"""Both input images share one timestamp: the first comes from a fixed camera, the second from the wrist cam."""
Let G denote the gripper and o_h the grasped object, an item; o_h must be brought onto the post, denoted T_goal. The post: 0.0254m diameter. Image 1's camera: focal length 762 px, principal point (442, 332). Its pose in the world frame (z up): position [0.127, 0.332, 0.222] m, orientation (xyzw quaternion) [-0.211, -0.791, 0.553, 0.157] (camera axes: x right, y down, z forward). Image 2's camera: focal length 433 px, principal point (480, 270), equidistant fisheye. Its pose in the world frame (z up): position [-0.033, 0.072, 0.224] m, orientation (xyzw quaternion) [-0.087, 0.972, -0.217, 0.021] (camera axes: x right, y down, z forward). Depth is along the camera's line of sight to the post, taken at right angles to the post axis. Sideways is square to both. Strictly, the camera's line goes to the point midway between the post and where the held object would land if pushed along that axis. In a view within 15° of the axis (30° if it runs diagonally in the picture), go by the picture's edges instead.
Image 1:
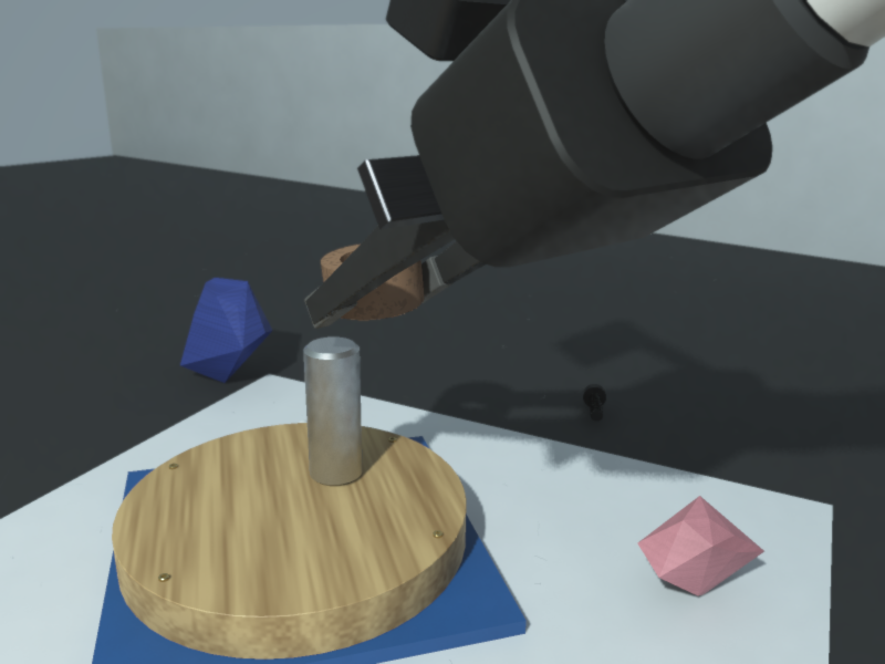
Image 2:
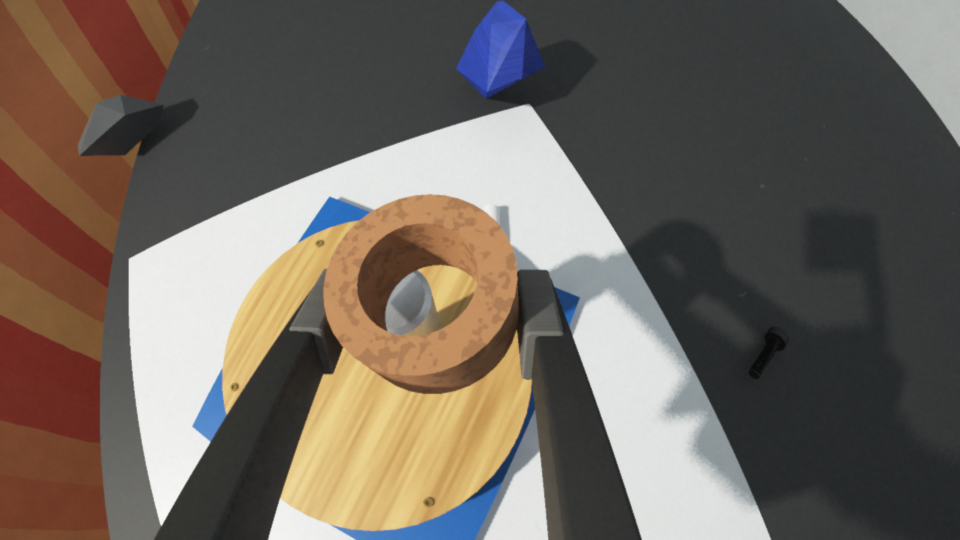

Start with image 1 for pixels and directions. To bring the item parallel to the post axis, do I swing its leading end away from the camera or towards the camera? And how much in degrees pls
towards, 2°
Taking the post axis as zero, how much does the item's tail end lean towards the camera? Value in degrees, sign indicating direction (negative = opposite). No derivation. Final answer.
2
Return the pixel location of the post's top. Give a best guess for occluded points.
(331, 345)
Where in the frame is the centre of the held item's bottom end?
(375, 302)
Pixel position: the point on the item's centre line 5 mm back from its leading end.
(374, 291)
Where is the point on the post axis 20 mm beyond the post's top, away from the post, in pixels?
(329, 303)
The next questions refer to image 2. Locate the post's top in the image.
(391, 296)
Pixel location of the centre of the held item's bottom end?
(434, 311)
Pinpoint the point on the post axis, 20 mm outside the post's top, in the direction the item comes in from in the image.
(378, 269)
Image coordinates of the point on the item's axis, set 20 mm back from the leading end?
(417, 279)
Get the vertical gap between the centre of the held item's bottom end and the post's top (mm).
20 mm
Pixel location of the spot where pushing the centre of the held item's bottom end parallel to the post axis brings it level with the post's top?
(441, 334)
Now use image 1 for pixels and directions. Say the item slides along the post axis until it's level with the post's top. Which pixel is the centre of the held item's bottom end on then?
(376, 344)
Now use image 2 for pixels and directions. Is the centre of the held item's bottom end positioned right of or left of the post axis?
right
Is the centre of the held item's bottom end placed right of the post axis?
yes
